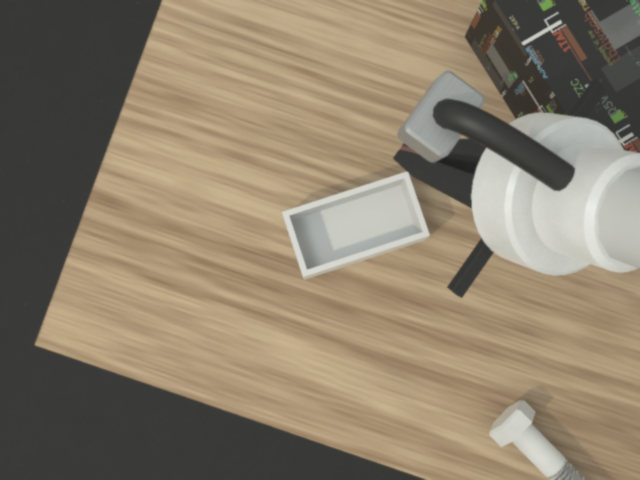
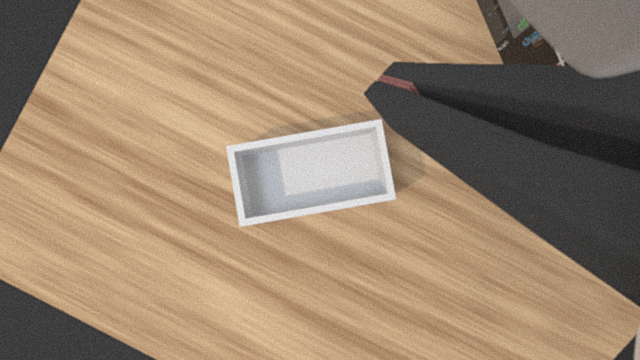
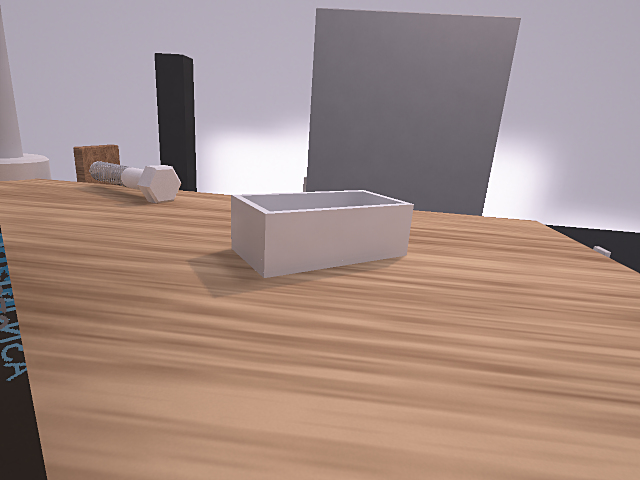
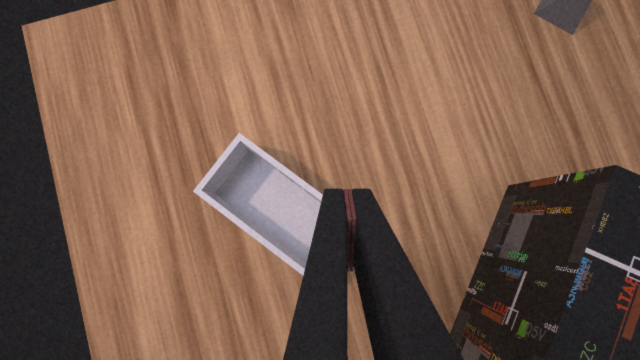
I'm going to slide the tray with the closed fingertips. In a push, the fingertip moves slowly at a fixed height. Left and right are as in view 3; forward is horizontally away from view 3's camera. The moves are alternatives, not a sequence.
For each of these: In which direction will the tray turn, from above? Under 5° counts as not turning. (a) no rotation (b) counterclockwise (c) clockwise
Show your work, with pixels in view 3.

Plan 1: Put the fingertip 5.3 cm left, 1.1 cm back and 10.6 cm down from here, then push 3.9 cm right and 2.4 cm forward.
Center of mass: (322, 231)
Path: (166, 217) to (256, 211)
The line of the push goes through the center of mass.
That leaves almost no lever to turn it.
Answer: a

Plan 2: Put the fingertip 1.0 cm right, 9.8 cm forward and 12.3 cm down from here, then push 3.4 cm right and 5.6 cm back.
Center of mass: (322, 231)
Path: (305, 210) to (356, 233)
Looking along the push, its line passes 2.2 cm left of the center of mass.
Pushing on the left turns it clockwise.
Answer: c

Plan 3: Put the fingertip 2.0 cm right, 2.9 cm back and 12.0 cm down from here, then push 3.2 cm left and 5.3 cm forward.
Center of mass: (322, 231)
Path: (318, 266) to (262, 230)
Looking along the push, its line passes 3.5 cm left of the center of mass.
Pushing on the left turns it clockwise.
Answer: c

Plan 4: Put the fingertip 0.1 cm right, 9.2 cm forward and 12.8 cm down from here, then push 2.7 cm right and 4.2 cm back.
Center of mass: (322, 231)
Path: (292, 218) to (328, 235)
Looking along the push, its line passes 1.3 cm left of the center of mass.
Pushing on the left turns it clockwise.
Answer: c

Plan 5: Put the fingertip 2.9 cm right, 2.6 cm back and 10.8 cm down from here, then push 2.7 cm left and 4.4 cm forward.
Center of mass: (322, 231)
Path: (338, 240) to (286, 214)
Looking along the push, its line passes 2.6 cm left of the center of mass.
Pushing on the left turns it clockwise.
Answer: c

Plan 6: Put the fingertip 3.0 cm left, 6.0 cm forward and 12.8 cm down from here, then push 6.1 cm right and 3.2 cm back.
Center of mass: (322, 231)
Path: (243, 227) to (336, 247)
Looking along the push, its line passes 0.1 cm right of the center of mass.
The fingertip meets that side 32° from head-on, so it slides along it, and the force ends up right of the center of mass.
That turns it counterclockwise.
Answer: b
